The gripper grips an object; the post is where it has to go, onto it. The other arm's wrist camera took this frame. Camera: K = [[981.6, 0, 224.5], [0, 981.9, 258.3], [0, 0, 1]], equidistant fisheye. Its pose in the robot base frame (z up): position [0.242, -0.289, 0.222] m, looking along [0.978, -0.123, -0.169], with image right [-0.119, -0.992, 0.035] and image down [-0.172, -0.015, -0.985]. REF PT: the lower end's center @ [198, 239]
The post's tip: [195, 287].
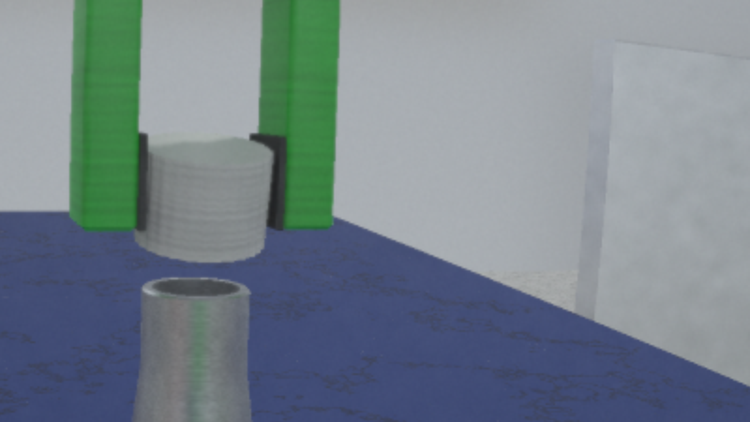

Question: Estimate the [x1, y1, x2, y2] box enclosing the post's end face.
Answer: [144, 277, 247, 298]

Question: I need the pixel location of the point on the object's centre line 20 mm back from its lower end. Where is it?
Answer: [205, 156]

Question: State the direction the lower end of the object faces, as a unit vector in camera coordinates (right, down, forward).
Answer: [-0.08, 0.94, 0.34]

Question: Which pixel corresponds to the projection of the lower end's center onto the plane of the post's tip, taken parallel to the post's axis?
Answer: [197, 288]

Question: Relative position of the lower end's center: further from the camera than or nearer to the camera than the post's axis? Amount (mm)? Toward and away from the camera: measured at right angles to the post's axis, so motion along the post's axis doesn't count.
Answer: Hard to tell from this view: somewhere between 5.0 mm nearer and 5.0 mm further. A closer look or another angle would help.

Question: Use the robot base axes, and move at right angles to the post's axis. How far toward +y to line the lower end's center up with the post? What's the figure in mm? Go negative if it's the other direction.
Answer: 0.2

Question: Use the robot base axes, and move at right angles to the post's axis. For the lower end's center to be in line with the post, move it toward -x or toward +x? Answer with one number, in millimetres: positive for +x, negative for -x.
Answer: 1.5

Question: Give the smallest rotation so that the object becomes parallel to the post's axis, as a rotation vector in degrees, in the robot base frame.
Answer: [-2, 10, 0]

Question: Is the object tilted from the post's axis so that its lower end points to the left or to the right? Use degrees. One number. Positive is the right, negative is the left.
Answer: -2.6

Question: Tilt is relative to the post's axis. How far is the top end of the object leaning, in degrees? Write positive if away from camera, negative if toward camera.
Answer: -10.2°

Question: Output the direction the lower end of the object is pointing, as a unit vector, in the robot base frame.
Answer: [0.18, 0.03, -0.98]
